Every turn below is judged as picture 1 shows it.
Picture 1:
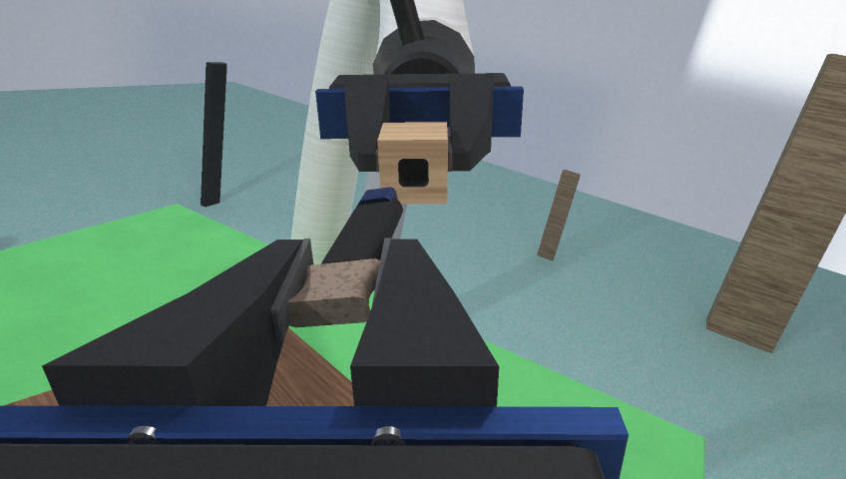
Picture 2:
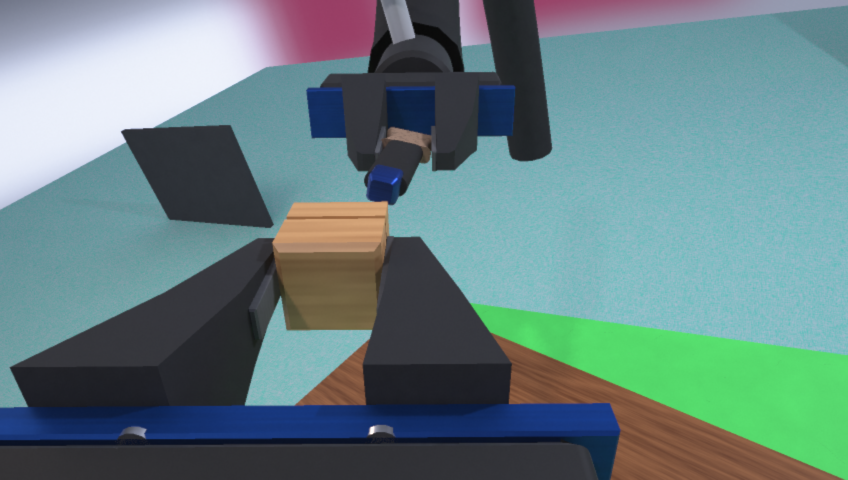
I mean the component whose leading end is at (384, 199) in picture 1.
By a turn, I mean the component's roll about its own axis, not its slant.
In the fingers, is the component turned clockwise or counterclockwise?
counterclockwise

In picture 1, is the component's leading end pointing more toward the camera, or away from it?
away

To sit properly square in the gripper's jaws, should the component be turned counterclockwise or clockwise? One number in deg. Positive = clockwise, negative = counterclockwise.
11.0
